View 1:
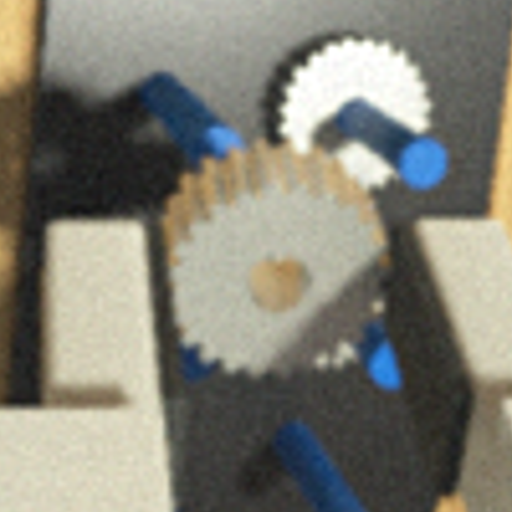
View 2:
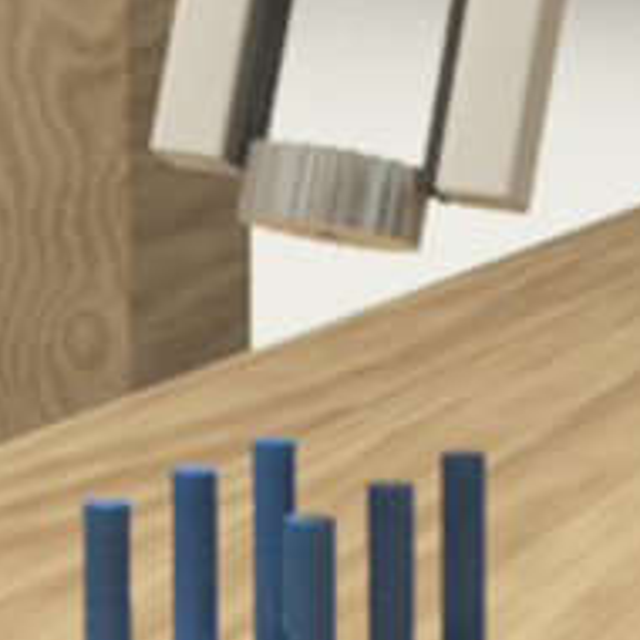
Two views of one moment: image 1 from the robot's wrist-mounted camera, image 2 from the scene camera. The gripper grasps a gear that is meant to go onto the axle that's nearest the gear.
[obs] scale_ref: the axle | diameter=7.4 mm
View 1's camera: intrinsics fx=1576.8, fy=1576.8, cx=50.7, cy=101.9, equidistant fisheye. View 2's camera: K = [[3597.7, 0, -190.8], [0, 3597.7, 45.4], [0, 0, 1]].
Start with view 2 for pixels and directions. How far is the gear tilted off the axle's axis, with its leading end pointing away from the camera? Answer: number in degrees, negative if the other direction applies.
-13
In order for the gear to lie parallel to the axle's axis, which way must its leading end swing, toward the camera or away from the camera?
away
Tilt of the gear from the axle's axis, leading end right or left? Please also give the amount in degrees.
10° left
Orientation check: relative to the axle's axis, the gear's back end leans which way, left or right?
right
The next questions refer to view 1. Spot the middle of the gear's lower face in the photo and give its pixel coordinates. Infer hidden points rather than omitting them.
(267, 235)
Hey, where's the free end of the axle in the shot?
(217, 151)
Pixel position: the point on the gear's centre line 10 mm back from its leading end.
(277, 279)
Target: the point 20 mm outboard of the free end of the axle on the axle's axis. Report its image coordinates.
(249, 185)
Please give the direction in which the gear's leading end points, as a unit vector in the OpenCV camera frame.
[0.00, -0.44, 0.90]
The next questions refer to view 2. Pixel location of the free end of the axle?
(310, 518)
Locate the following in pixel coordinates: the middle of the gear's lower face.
(329, 234)
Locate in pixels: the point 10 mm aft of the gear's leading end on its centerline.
(341, 167)
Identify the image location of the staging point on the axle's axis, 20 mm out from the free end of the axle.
(309, 381)
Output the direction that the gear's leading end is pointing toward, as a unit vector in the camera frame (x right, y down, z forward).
[-0.19, 0.97, -0.14]
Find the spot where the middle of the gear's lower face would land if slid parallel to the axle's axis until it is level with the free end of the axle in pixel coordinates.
(331, 519)
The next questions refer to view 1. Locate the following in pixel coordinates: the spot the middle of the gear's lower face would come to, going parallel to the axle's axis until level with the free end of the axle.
(198, 157)
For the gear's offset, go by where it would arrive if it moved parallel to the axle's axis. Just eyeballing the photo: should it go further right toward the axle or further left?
It should go further right.
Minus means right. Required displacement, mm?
-3 mm
